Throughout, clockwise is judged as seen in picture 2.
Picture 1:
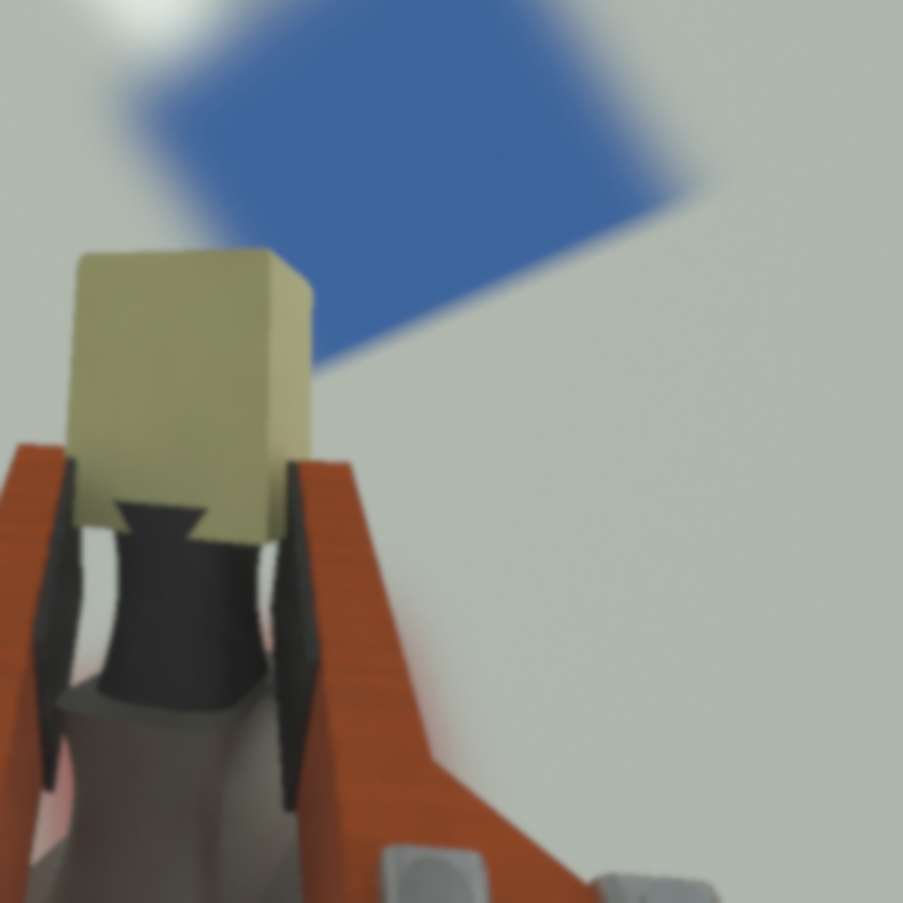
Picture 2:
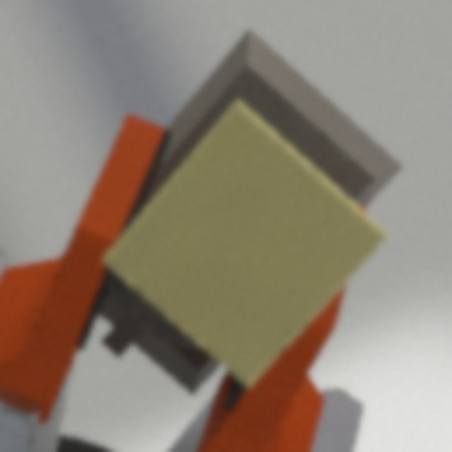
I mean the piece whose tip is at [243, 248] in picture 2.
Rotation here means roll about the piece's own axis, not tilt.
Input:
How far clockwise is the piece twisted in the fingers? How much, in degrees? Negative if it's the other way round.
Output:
19
